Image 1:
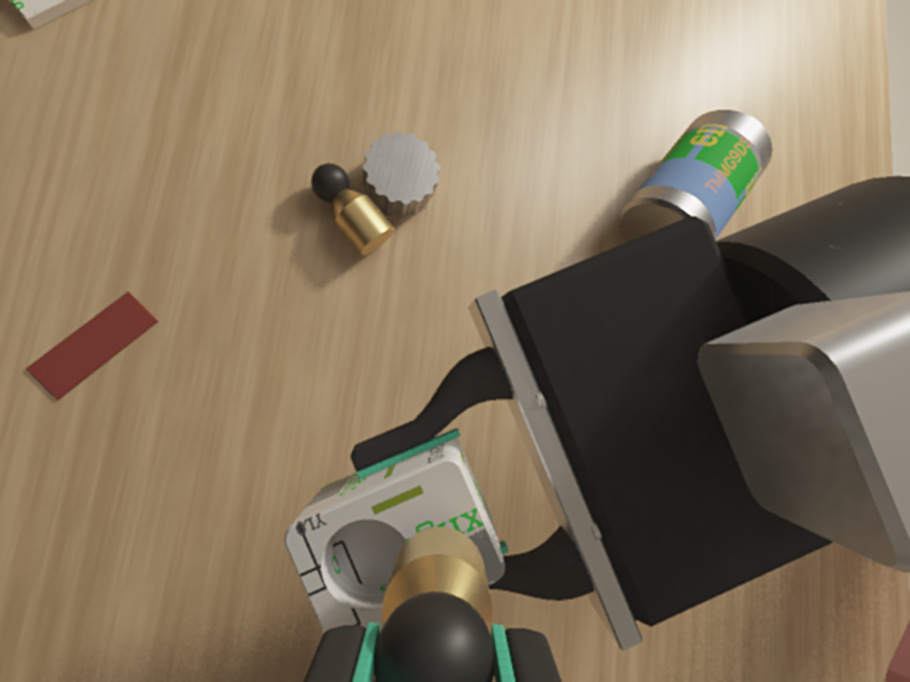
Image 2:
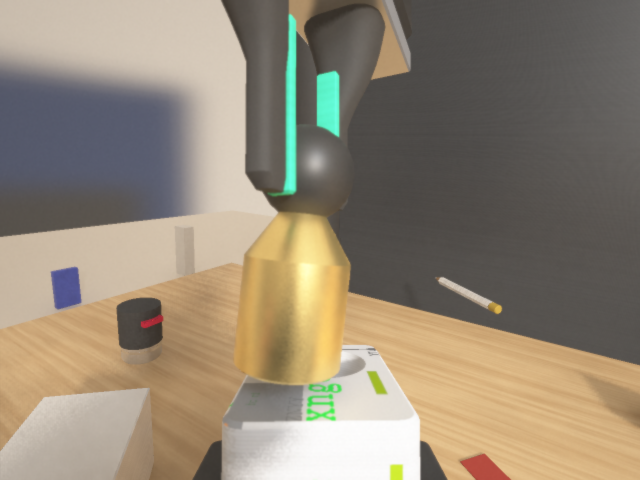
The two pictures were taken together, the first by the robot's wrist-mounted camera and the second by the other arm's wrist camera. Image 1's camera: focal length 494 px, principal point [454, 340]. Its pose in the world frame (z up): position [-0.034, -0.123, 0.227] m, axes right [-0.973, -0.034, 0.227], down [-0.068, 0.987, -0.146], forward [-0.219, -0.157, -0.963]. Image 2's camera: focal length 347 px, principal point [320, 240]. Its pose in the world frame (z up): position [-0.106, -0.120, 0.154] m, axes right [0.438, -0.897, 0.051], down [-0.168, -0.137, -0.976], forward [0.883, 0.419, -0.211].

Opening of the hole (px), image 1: [367, 564]
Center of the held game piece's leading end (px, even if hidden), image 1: [439, 573]
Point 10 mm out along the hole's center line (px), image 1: [359, 587]
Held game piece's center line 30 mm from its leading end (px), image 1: [435, 644]
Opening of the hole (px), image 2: [320, 362]
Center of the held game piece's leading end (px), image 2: [287, 363]
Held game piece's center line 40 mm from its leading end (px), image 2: [310, 142]
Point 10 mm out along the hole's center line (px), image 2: [320, 316]
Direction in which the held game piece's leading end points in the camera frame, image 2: [-0.10, 0.99, 0.00]
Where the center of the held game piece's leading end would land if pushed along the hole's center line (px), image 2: [287, 387]
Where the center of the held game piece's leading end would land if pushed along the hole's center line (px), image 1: [439, 563]
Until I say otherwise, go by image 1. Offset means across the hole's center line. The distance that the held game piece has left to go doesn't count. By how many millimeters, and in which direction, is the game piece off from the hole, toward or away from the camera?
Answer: 2.9 mm toward the camera
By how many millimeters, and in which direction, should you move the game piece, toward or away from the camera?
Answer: 2.9 mm away from the camera
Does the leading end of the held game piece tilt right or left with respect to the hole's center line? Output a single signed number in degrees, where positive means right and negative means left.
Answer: 2
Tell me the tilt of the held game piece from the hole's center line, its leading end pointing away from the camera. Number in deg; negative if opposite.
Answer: 6
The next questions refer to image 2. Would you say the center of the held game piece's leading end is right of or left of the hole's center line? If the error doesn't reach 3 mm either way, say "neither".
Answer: Left
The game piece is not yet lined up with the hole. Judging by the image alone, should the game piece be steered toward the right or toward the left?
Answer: Toward the right
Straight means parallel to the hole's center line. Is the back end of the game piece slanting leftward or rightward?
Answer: It slants rightward.
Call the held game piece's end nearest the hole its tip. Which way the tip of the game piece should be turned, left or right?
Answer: It should be turned to the right.
